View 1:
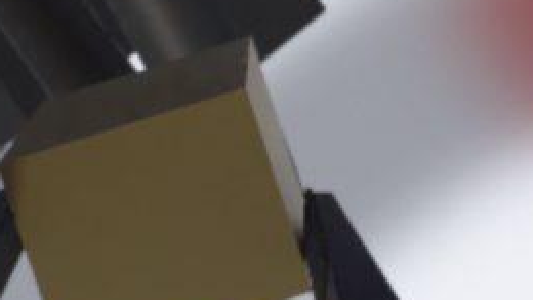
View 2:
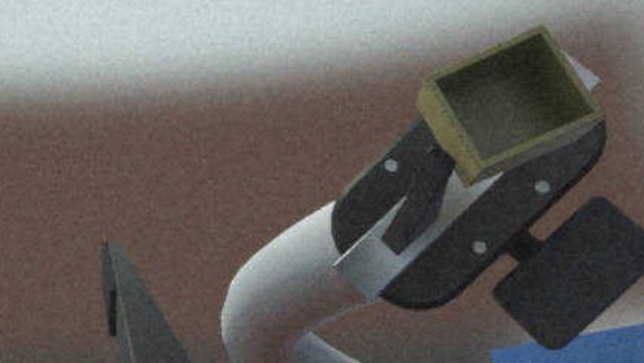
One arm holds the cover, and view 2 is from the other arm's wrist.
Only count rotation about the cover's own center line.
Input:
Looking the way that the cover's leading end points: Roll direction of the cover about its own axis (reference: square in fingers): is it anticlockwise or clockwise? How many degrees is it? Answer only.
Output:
18.8 deg anticlockwise

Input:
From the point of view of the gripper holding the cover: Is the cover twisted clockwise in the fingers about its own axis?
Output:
no

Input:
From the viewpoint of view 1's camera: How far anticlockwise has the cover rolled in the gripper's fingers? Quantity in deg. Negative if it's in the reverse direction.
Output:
+18.8

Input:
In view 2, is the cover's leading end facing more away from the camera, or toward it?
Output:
toward
